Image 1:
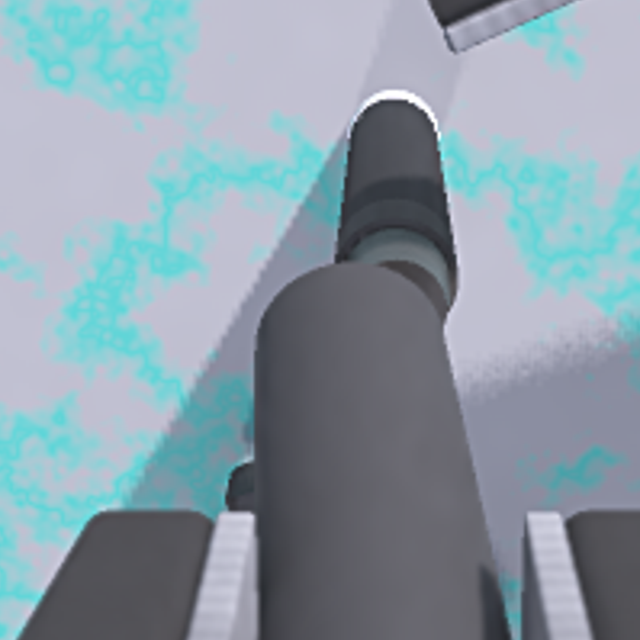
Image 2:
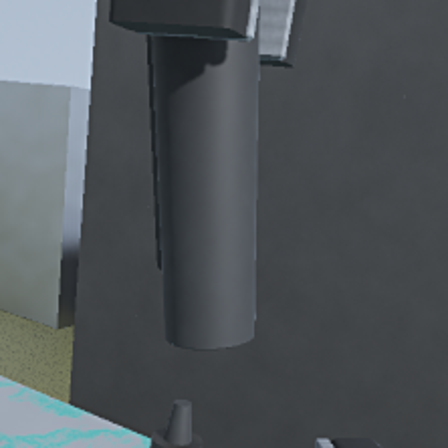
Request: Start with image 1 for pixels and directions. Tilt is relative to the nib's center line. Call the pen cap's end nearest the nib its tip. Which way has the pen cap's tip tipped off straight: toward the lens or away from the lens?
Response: Toward the lens, by 9°.

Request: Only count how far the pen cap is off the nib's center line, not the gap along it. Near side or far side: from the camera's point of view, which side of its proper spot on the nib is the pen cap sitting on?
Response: Near side

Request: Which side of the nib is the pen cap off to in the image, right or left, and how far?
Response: Left, 3.9 mm

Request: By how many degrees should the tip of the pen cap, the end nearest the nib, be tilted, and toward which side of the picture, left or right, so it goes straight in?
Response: 4° to the right
